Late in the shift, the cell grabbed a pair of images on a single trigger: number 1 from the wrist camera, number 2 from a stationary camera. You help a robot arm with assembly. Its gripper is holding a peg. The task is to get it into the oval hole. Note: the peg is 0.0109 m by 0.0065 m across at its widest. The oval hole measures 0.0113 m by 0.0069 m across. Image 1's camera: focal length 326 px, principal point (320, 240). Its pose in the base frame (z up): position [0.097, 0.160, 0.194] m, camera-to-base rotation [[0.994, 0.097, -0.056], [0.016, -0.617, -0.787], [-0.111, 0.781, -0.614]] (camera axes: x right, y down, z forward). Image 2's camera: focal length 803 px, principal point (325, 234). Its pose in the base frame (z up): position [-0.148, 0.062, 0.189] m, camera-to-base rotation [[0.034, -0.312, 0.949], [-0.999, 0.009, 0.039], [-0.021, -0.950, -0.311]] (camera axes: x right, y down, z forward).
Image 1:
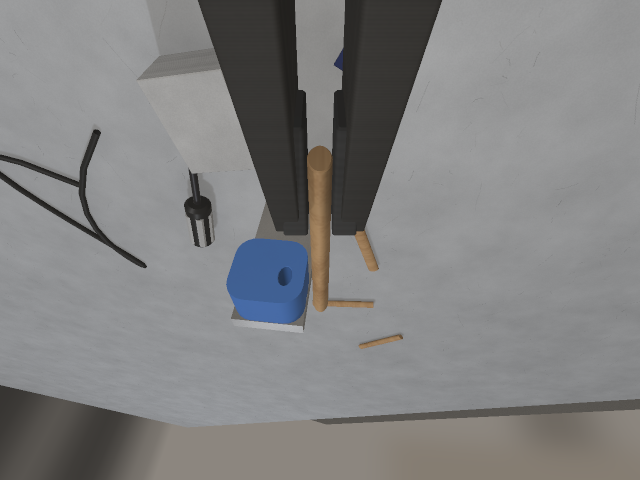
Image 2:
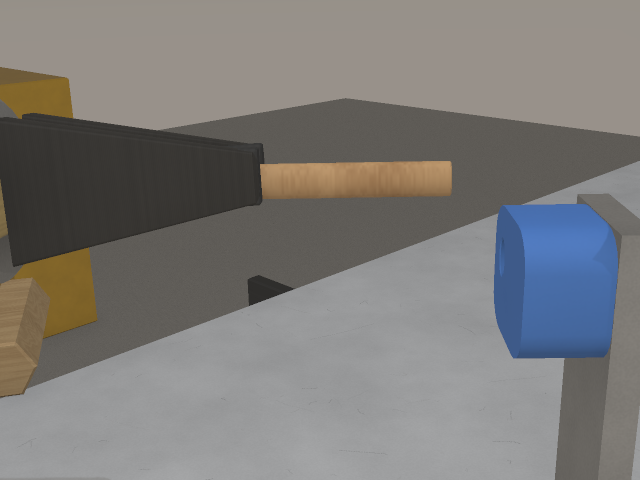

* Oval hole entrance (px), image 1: (285, 275)
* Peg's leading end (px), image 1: (320, 300)
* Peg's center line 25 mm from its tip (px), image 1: (320, 269)
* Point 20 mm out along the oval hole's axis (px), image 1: (281, 252)
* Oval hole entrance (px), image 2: (501, 257)
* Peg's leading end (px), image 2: (450, 178)
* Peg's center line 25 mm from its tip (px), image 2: (369, 179)
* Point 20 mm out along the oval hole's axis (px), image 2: (432, 258)
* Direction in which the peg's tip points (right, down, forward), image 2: [1.00, -0.02, -0.02]
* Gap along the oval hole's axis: 12.6 mm
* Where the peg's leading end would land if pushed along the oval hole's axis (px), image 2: (492, 177)
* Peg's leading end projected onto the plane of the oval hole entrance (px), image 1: (320, 313)
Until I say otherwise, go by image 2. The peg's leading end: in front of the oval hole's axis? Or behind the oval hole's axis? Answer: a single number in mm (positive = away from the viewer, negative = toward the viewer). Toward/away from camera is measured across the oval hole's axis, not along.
13.7
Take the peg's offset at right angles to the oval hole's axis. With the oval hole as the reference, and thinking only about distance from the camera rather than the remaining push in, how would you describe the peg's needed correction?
Closer to the camera
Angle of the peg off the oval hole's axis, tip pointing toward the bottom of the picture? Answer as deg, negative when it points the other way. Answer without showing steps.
0
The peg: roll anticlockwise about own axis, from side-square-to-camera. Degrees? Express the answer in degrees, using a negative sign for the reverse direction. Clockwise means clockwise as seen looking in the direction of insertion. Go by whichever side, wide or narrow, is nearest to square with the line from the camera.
-8
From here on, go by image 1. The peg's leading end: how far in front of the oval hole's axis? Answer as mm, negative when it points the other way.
22.7
